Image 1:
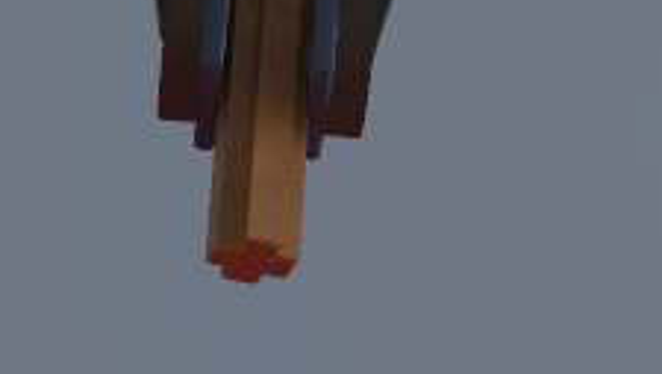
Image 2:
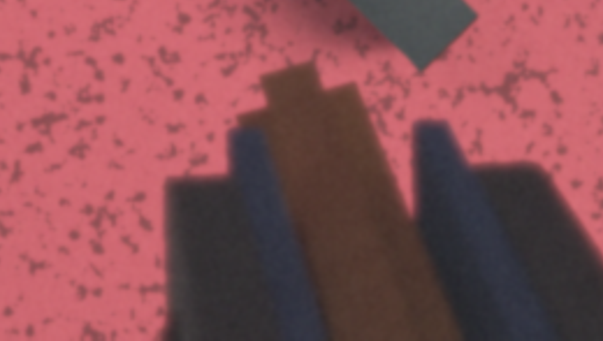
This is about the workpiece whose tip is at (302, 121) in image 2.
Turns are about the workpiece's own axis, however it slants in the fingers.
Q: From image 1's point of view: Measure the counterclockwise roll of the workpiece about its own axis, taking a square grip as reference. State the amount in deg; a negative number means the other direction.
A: -15
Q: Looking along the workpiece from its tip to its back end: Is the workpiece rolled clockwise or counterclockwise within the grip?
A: Clockwise
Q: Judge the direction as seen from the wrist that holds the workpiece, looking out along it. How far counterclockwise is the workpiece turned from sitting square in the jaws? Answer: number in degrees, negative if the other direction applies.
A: +15
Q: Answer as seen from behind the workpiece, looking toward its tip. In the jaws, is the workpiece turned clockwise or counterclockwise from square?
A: Counterclockwise
